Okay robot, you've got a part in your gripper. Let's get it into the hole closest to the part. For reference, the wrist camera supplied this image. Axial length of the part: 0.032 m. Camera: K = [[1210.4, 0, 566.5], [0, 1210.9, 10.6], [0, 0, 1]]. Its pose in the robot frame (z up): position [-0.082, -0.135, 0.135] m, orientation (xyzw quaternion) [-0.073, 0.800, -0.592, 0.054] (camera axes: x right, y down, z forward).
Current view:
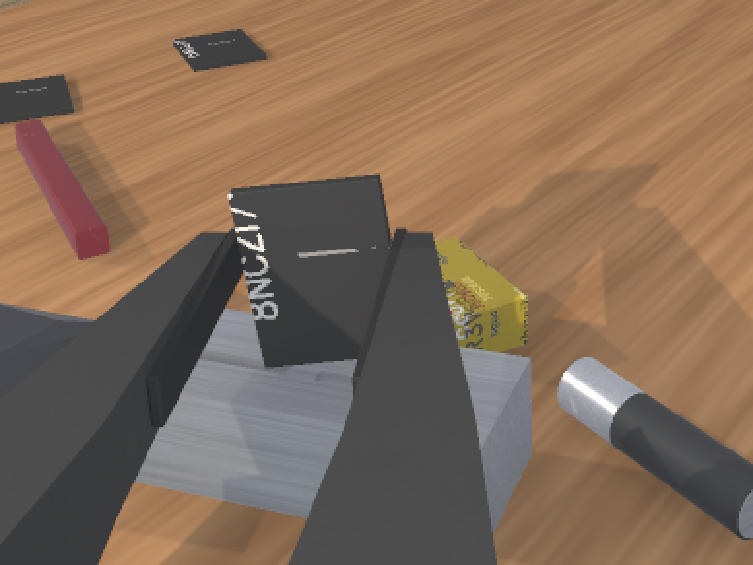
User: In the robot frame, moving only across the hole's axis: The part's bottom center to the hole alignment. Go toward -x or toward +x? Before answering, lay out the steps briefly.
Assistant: Move to the right ≈ 7.5 mm, along [-0.93, -0.37, 0.00]
Move away from the viewer ≈ -5.8 mm, along [0.37, -0.93, 0.00]
x: 7.5 × -0.93 + -5.8 × 0.37 = -9.1 mm
Final answer: -x

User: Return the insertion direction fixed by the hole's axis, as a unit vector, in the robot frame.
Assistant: [0.00, 0.00, -1.00]

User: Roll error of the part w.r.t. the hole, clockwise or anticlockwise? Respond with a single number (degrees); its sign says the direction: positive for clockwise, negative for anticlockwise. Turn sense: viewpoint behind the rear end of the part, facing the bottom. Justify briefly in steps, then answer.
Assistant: Across its bottom, its midline runs from (266, 365) to (409, 351)
Matched to the hole, that would run from (273, 353) to (404, 363)
So it's rolled about 16° anticlockwise
Final answer: -16

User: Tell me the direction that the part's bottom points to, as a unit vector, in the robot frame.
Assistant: [-0.11, -0.03, -0.99]

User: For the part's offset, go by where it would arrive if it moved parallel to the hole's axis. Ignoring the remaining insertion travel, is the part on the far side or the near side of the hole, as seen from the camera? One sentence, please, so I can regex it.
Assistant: It is on the far side.

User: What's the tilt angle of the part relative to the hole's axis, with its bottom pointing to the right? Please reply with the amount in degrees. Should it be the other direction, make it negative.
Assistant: +6

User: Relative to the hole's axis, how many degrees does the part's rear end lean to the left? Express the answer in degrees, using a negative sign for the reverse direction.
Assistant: +6
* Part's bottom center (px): (337, 358)
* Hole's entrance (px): (386, 386)
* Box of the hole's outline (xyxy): [313, 370, 459, 404]
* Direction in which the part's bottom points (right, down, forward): [0.11, 0.95, 0.30]
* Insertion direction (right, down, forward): [0.00, 0.96, 0.29]
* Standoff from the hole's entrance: 2.6 mm
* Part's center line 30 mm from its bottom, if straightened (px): (327, 193)
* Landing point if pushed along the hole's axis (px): (338, 371)
